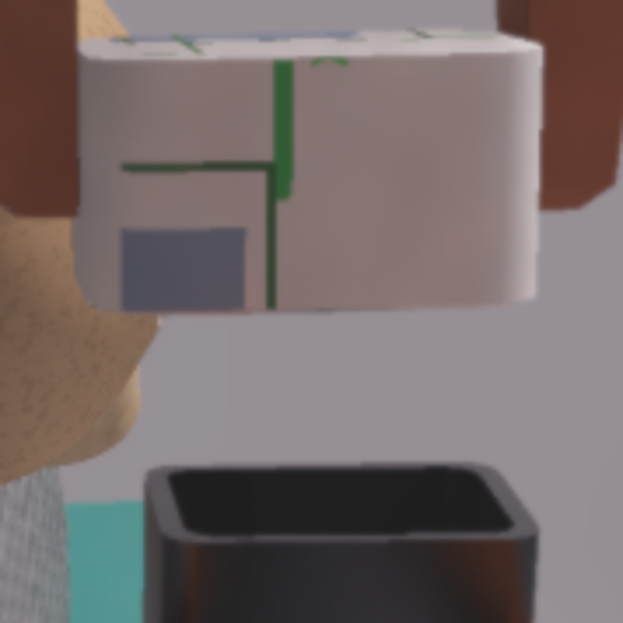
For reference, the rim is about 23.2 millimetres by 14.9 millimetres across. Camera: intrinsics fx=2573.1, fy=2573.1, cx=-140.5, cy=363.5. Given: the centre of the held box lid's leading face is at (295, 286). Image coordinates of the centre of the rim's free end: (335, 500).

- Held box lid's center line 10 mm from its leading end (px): (297, 134)
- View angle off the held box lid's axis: 80 degrees
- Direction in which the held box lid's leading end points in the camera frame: [0.02, 0.98, 0.19]
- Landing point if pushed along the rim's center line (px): (289, 458)
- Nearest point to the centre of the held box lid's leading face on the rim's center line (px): (342, 320)
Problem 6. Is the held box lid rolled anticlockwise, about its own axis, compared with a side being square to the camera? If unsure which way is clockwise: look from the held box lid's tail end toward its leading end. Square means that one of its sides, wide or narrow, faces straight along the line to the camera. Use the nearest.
Yes
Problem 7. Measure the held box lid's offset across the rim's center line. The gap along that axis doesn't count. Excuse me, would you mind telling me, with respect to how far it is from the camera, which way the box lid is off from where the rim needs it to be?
Too far from the camera
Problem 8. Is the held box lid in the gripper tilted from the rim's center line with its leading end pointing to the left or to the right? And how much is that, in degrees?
1 degree right
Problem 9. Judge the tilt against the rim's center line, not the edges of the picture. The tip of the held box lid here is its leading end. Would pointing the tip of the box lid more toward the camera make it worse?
Yes
